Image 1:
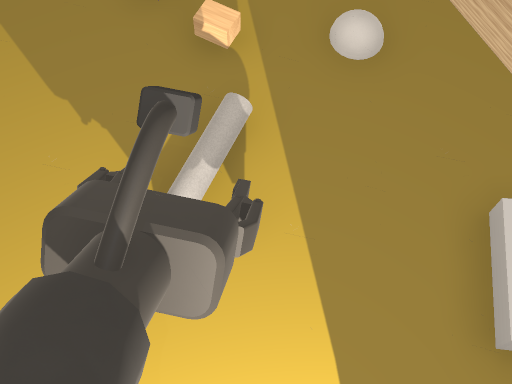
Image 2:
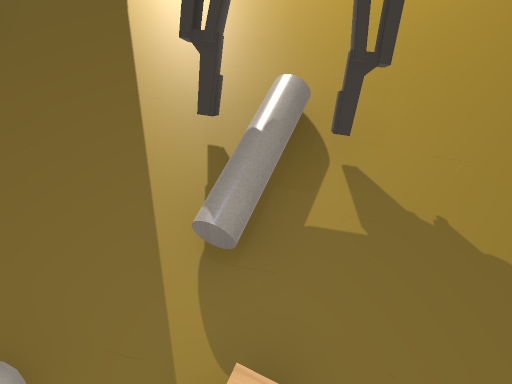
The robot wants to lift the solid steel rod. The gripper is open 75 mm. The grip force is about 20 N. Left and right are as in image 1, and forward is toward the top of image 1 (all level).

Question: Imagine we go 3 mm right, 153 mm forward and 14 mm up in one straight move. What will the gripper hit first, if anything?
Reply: The solid steel rod
